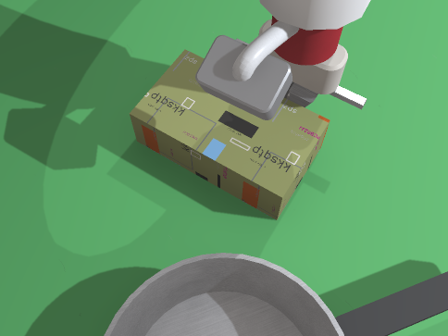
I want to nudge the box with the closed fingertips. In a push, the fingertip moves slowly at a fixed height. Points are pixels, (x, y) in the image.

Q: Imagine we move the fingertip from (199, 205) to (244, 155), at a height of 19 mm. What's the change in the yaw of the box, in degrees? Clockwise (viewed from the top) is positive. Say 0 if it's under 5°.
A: -9
